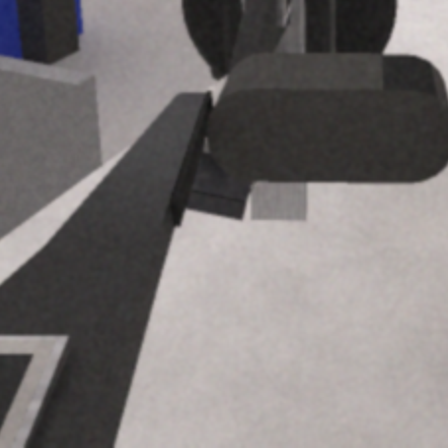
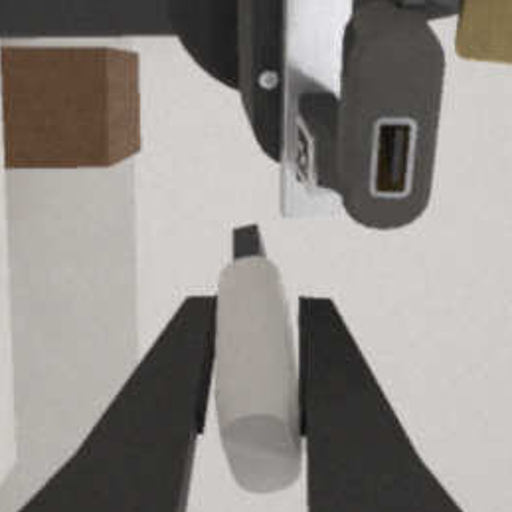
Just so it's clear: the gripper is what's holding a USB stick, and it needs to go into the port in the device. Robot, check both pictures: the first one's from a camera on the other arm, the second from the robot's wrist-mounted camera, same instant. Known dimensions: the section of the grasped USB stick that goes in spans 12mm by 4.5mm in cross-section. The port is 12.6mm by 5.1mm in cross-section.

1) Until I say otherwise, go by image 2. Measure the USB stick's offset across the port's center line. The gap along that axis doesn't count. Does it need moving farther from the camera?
No.
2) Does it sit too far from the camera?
Yes.
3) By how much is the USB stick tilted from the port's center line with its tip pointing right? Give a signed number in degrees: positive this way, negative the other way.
-4
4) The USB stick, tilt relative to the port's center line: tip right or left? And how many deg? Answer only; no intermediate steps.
Left, 4 degrees
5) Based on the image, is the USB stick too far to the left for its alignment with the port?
Yes
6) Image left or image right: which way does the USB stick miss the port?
Image left
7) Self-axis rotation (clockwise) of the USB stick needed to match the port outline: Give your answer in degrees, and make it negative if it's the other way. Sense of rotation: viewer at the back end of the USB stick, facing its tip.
13
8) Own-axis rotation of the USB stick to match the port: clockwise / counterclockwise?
Clockwise
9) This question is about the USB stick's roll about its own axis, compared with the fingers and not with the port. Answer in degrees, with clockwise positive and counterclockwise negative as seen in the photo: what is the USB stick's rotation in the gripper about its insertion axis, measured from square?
-13°
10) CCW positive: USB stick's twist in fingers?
+13°
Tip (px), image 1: (212,205)
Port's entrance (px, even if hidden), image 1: (313,89)
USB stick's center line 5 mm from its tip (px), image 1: (217,188)
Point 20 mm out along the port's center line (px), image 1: (321,47)
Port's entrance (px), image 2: (392,158)
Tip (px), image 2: (253,253)
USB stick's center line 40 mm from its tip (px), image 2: (260,435)
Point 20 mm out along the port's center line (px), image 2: (411,221)
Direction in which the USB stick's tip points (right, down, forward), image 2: [-0.07, -0.42, 0.91]
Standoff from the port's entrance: 0.000 m
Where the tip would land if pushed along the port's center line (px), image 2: (253,252)
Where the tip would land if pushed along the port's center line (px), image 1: (211,206)
